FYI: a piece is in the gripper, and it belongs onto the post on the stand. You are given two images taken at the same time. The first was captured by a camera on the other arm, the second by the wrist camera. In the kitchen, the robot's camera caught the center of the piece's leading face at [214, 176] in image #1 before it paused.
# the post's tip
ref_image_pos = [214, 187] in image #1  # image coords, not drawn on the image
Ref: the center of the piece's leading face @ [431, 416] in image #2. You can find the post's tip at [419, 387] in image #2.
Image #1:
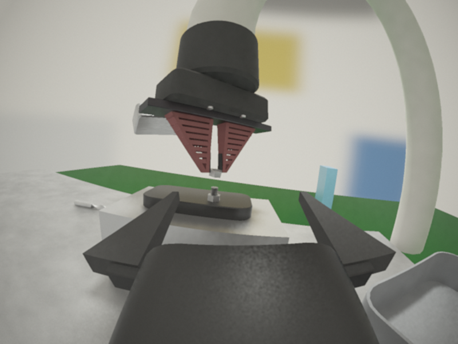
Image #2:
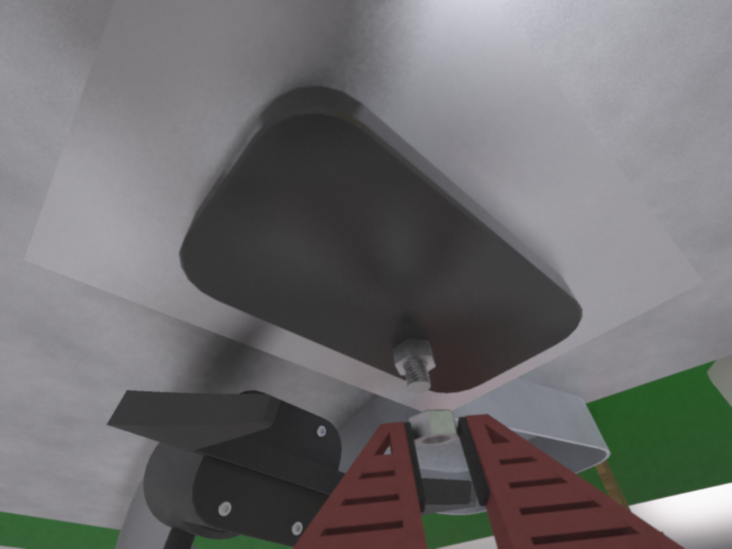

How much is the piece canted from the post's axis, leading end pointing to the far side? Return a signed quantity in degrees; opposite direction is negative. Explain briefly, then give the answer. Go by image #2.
If it were straight, the piece would be seen about 66° from end-on
It's seen about 74° from end-on
Its rear end leans 74 - 66 = 8° to the far side, so its leading end points to the near side
Answer: -8

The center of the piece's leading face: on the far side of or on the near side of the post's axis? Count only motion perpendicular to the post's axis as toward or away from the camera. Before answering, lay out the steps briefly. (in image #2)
Image #2: leading end at [431, 416], post at [419, 387]
Image #1: leading end at [214, 176], post at [214, 187]
Let g be the gap along the axis, d the offset away from image #2's camera, and s the offset to the right in image #2
s ≈ 1.6 mm
In image #2 it looks 6.5 mm out along the axis: 0.88 g + 0.47 d = 6.5
In image #1 it looks -0.7 mm across the axis (right is positive): 0.73 d + 0.68 s = -0.7
Solving: g = 8.7 mm, d = -2.4 mm
Answer: near side

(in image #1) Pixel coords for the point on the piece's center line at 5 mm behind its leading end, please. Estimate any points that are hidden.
[215, 170]

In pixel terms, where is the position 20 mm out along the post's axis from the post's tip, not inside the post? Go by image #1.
[216, 162]

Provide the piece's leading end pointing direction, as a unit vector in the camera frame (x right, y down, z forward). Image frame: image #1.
[-0.21, 0.96, 0.20]

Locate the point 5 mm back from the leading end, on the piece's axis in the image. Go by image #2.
[436, 439]

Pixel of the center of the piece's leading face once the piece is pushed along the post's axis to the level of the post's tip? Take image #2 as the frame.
[424, 381]

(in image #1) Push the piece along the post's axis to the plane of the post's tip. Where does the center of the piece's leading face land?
[213, 186]

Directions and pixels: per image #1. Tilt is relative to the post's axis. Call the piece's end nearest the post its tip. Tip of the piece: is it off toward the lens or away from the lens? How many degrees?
Away from the lens, 6°
